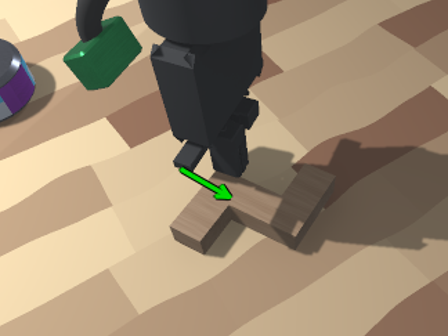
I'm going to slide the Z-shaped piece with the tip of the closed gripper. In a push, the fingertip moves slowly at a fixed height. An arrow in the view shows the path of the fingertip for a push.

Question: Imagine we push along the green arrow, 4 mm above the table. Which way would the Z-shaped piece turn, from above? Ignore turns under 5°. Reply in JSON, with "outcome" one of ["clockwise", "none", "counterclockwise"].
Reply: {"outcome": "none"}

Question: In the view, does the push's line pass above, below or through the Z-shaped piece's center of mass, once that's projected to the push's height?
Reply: Through it

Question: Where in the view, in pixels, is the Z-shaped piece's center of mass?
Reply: [256, 207]

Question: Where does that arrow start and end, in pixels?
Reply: From [182, 169] to [229, 196]
